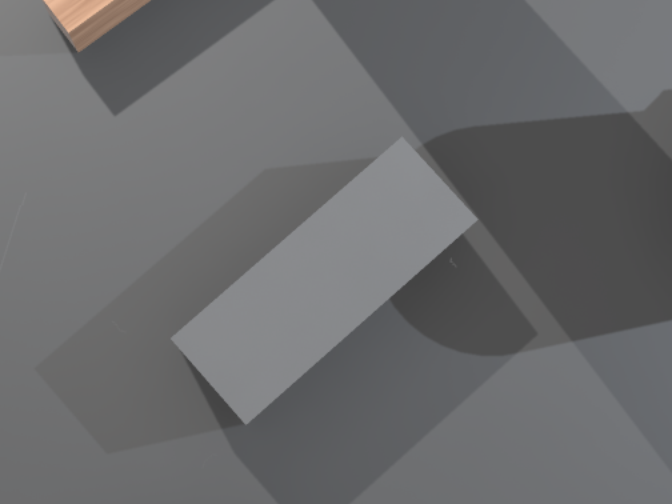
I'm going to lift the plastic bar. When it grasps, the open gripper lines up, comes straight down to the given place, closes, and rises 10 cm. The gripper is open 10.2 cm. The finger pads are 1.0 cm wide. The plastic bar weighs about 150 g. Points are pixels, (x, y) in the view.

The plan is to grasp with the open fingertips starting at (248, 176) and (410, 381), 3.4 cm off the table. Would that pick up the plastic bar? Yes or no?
No
